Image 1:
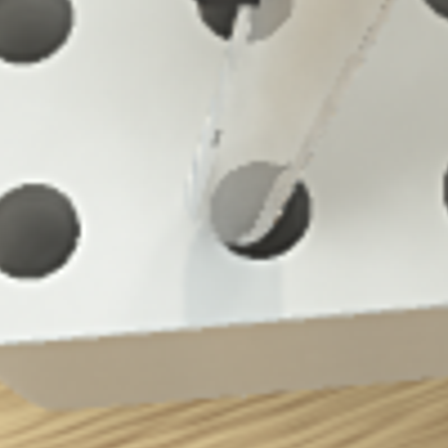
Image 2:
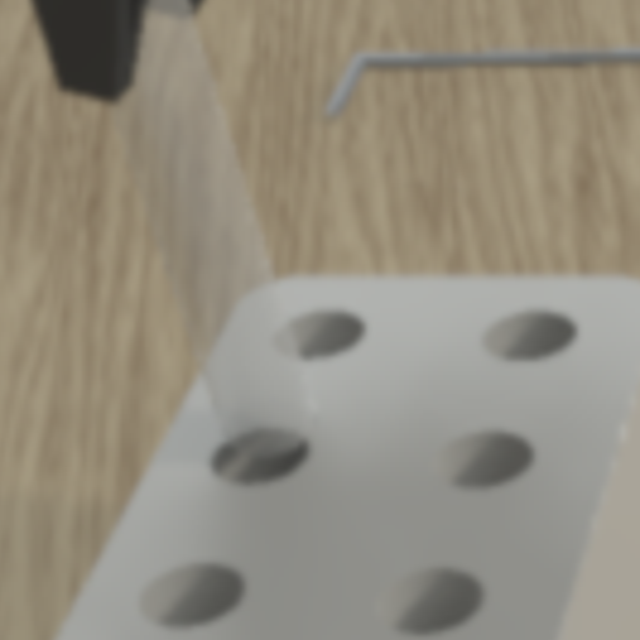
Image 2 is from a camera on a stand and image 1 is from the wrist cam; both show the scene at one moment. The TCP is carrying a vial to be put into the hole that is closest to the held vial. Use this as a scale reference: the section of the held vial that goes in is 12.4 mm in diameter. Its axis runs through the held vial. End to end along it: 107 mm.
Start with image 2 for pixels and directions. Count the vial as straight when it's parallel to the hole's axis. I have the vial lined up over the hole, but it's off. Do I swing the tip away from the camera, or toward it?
Toward the camera.
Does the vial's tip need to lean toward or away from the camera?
It needs to lean toward the camera.
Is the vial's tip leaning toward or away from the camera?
It's leaning away from the camera.
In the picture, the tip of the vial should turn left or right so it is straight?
left
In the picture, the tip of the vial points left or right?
right
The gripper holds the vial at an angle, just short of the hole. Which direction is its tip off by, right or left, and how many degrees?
Right, 5 degrees
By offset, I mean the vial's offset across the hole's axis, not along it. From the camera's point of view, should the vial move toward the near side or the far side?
Toward the near side.
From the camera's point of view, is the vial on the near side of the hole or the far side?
The far side.
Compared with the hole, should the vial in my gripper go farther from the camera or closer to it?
It should go closer to the camera.
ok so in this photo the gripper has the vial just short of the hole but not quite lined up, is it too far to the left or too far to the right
too far to the right
